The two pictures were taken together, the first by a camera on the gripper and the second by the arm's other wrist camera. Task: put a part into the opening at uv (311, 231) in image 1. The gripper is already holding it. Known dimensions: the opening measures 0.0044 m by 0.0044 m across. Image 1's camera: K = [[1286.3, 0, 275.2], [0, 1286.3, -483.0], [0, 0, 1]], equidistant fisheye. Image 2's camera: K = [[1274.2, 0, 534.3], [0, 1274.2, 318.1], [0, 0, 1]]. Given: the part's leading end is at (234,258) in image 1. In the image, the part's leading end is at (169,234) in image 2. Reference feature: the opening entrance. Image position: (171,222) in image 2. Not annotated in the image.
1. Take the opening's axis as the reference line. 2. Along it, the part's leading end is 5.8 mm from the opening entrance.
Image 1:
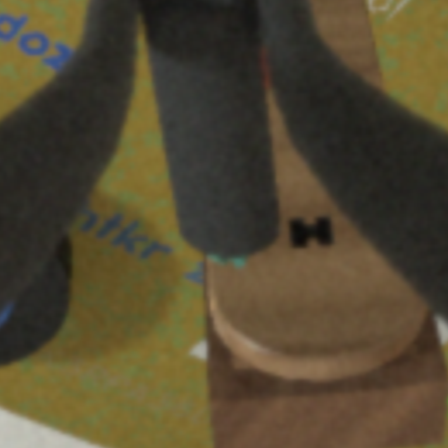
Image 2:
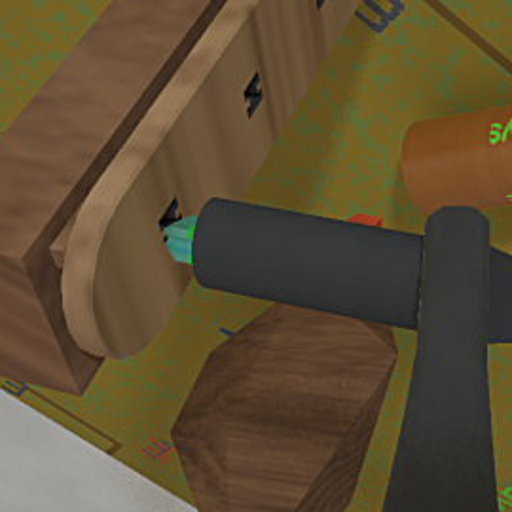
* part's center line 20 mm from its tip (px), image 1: (213,113)
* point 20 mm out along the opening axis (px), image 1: (308,93)
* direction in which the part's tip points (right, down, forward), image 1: [0.08, 0.96, 0.27]
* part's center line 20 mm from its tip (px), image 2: (343,268)
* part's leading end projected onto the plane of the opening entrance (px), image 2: (120,224)
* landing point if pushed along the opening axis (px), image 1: (237,295)

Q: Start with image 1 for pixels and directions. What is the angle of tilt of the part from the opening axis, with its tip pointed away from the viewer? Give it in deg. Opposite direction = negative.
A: +1

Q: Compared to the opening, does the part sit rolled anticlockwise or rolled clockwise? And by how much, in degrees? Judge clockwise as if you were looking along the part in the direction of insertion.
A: 24 degrees clockwise

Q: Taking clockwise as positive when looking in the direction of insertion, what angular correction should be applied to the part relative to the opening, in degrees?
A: -24°

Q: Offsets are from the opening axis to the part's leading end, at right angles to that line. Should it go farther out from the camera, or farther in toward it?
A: Farther out from the camera, 8.8 mm.

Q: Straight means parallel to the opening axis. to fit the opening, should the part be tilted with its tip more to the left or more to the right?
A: left

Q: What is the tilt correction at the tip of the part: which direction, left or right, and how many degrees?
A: Left, 3°

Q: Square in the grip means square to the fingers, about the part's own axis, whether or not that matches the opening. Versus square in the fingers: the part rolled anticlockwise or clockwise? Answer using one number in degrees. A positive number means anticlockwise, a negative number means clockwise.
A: -24

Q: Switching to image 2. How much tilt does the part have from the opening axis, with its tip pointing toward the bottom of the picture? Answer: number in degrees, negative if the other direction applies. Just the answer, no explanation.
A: +1

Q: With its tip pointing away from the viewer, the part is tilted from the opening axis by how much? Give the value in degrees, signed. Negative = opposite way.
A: +2

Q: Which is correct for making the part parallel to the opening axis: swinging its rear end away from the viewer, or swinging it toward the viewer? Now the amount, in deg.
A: 2 degrees away
